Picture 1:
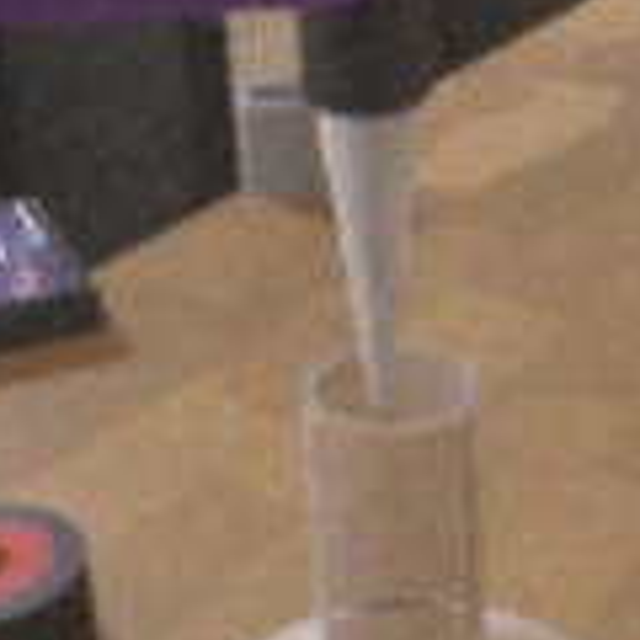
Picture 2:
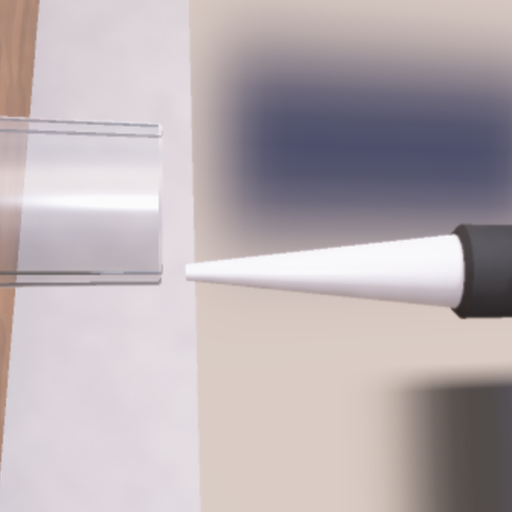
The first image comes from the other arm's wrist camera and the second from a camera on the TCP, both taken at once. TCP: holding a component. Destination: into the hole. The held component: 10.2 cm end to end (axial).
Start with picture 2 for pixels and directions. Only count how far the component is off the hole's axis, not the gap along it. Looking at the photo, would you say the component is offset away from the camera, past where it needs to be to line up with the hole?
No

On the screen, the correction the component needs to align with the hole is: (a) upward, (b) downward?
(a) upward

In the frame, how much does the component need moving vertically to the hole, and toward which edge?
9.1 mm, toward the top edge
